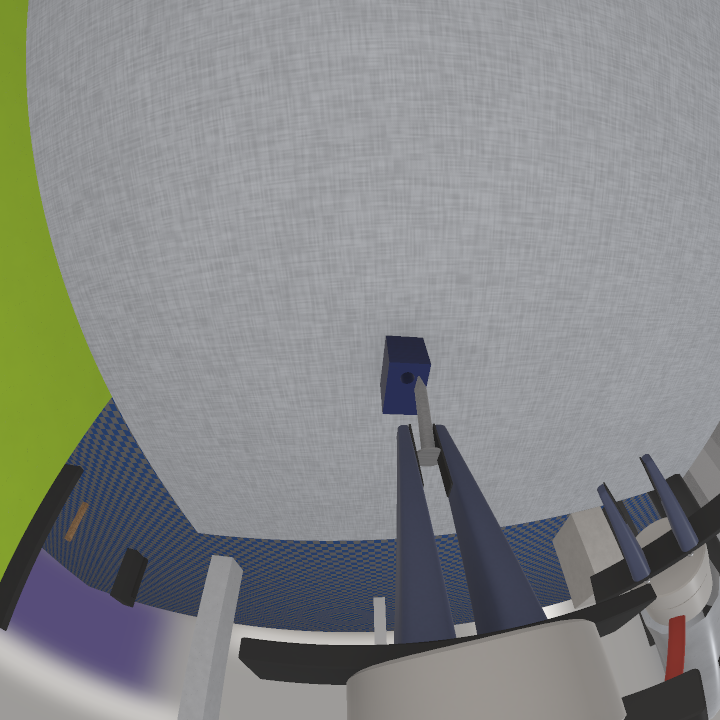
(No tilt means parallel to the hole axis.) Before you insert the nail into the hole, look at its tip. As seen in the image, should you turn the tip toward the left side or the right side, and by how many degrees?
The left side, 3 degrees

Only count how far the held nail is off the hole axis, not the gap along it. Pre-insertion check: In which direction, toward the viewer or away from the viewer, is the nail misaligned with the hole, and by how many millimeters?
Toward the viewer, 2 mm

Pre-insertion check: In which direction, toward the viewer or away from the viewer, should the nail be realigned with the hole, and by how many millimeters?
Away from the viewer, 2 mm

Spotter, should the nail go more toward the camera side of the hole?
No

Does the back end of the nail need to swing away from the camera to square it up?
No

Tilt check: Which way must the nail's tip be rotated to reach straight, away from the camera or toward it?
The tip must be rotated 7° away from the camera.

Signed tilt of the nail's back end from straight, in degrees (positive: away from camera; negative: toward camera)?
+7°

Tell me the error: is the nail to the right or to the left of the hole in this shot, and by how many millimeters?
To the right, 6 millimeters
